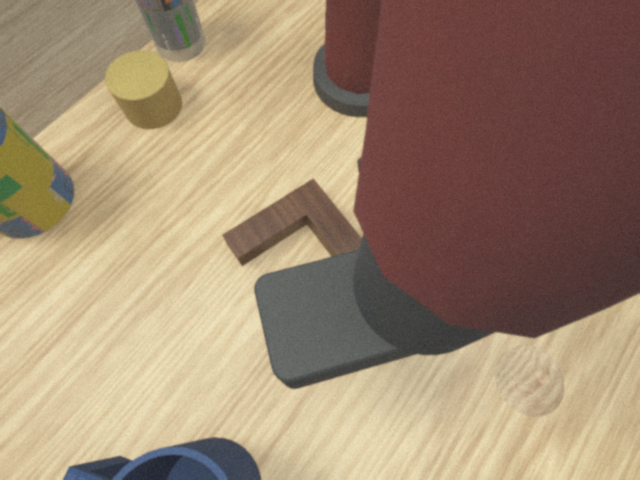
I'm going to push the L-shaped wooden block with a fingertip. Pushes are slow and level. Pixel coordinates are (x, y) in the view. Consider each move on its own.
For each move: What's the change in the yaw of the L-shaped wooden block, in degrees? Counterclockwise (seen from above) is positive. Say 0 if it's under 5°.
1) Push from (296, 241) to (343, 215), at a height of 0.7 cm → 0
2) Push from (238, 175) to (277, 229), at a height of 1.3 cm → 9
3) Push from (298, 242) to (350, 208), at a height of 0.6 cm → 0
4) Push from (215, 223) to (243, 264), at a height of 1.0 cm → 23
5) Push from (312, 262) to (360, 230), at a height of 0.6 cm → 31
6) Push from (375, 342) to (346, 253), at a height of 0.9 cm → 14
